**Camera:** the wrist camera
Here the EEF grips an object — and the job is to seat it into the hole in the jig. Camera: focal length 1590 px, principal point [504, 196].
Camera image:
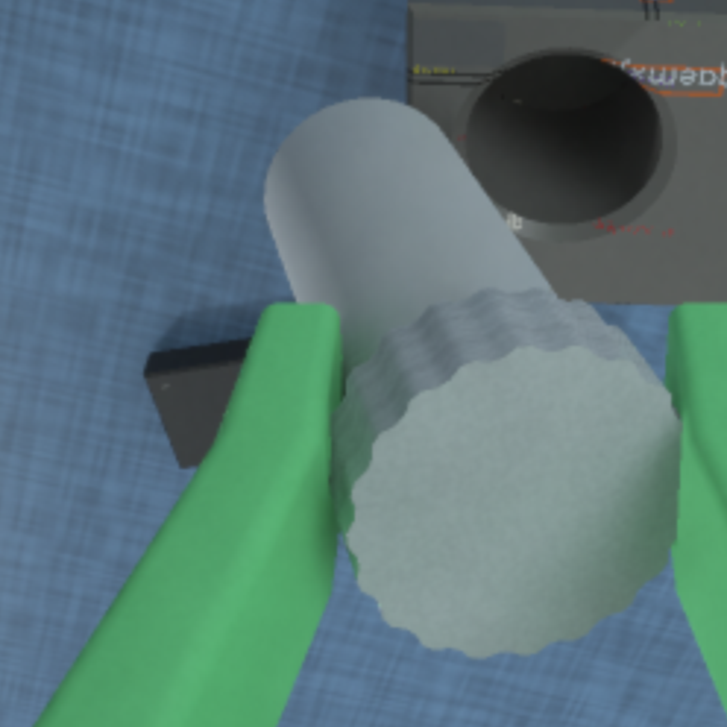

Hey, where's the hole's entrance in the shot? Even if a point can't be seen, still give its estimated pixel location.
[564, 148]
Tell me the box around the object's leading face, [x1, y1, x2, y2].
[273, 105, 447, 270]
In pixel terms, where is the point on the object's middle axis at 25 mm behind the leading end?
[398, 260]
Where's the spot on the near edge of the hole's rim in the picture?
[571, 60]
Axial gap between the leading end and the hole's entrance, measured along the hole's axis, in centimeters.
0.58 cm
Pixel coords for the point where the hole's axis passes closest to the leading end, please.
[565, 169]
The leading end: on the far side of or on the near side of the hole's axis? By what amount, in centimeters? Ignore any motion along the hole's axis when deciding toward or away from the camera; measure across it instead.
Far side, 0.49 cm
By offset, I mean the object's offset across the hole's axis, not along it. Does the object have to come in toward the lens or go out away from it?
in
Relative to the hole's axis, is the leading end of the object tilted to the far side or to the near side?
Far side
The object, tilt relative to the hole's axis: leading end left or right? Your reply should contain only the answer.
Left
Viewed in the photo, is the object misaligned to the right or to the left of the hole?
Left
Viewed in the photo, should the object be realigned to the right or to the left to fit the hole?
Right
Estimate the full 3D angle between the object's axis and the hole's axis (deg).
18°
